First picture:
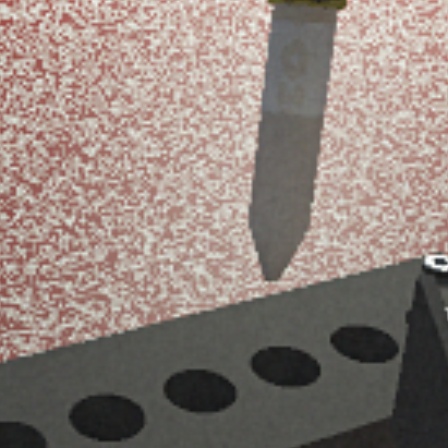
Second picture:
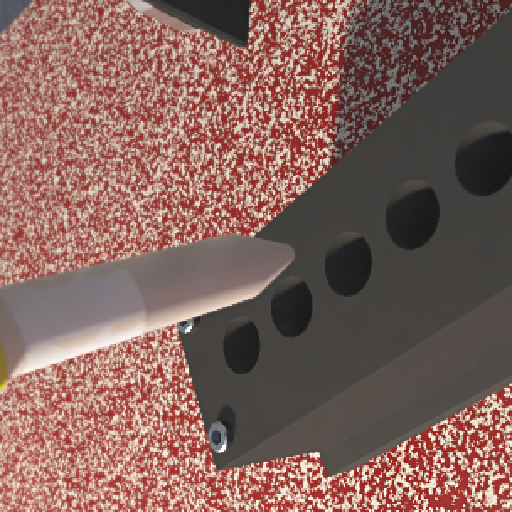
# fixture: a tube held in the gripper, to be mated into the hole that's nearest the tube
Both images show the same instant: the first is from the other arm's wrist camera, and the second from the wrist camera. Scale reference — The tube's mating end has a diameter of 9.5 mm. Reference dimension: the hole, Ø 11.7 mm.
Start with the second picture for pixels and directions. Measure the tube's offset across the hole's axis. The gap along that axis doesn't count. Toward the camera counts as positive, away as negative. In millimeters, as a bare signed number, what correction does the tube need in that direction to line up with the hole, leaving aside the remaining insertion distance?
-4.5

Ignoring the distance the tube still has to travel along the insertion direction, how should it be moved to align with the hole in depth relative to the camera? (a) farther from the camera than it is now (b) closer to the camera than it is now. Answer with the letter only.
a

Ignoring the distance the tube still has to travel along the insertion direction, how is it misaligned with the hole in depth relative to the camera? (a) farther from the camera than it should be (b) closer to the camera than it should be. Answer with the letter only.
b

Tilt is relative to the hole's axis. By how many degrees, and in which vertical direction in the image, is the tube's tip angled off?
19° up

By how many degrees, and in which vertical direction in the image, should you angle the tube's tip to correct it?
19° down

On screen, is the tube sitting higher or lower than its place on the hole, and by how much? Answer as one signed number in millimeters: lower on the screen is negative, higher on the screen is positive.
+0.7 mm

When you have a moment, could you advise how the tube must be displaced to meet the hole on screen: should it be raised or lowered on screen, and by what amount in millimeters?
Lowered, 0.7 mm
